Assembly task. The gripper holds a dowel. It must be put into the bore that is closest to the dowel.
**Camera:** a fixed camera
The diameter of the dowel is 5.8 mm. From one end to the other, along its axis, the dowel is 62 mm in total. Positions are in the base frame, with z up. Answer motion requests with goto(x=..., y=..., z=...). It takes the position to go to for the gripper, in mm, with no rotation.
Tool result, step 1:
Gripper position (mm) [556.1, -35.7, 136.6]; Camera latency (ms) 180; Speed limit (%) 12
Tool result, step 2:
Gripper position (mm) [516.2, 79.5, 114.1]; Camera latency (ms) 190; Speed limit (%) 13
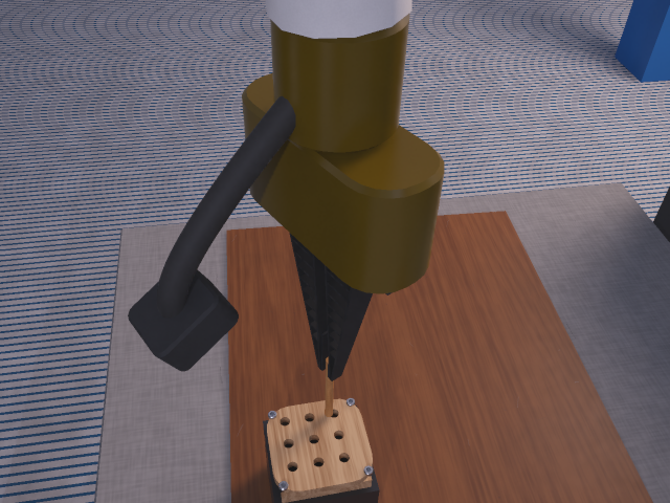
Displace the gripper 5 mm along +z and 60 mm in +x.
goto(x=576.2, y=79.5, z=119.1)

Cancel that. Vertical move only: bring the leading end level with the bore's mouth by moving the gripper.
goto(x=516.2, y=79.5, z=112.5)
